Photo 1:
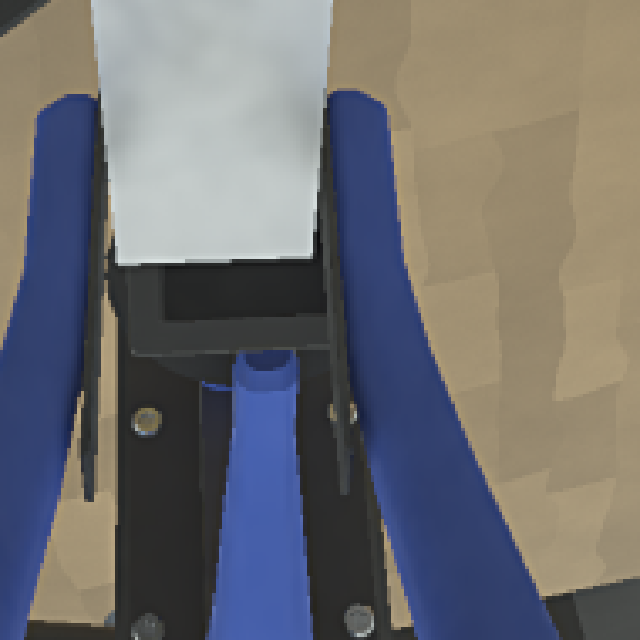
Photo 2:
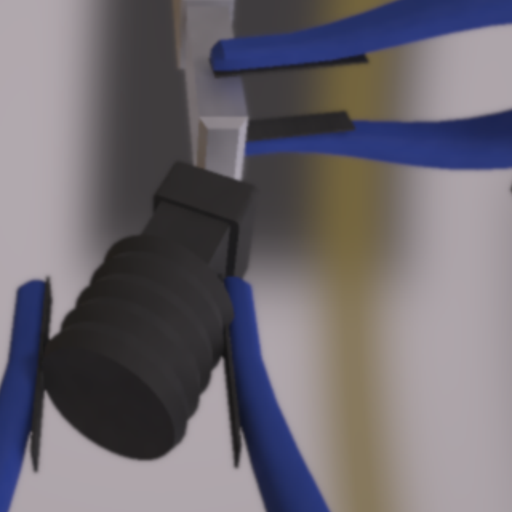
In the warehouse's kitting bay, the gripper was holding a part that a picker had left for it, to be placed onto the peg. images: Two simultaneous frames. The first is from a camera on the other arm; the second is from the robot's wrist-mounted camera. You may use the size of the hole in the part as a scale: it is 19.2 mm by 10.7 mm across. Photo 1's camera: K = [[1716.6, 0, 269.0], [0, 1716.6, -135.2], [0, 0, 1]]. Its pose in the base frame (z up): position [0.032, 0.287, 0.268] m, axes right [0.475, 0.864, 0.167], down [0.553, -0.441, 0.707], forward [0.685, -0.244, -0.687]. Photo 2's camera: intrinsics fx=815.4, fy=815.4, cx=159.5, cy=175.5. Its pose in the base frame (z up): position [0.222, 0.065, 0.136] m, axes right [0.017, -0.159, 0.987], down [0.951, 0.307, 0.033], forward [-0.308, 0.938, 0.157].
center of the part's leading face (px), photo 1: (249, 265)
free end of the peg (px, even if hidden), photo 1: (213, 222)
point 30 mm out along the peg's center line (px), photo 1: (214, 355)
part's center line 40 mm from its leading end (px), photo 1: (255, 270)
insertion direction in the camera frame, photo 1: [0.02, -0.65, -0.76]
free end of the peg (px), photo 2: (221, 156)
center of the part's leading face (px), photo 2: (213, 216)
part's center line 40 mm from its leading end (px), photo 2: (125, 372)
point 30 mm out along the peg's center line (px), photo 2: (235, 261)
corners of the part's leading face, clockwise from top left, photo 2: (175, 158), (259, 185), (248, 270), (172, 243)
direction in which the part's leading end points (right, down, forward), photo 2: [0.42, -0.64, 0.64]
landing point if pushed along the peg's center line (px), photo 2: (207, 169)
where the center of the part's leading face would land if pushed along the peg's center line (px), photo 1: (250, 197)

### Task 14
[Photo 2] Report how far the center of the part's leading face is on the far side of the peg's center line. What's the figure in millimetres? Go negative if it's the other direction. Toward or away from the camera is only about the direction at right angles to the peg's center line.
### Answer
3.4

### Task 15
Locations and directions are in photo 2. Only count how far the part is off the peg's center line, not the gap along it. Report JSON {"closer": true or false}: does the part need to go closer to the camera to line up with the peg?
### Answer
{"closer": true}

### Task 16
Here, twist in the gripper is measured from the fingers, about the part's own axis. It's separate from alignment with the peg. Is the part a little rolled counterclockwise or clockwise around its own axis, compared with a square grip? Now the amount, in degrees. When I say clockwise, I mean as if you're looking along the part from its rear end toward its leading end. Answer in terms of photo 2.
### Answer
counterclockwise, 1 degree

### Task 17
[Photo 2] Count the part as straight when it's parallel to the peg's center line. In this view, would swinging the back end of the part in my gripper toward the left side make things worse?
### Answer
Yes

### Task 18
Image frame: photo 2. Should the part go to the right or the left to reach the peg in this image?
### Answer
The right

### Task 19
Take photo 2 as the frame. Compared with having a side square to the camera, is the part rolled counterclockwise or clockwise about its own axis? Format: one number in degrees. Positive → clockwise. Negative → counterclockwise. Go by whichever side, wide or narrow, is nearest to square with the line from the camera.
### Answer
-16
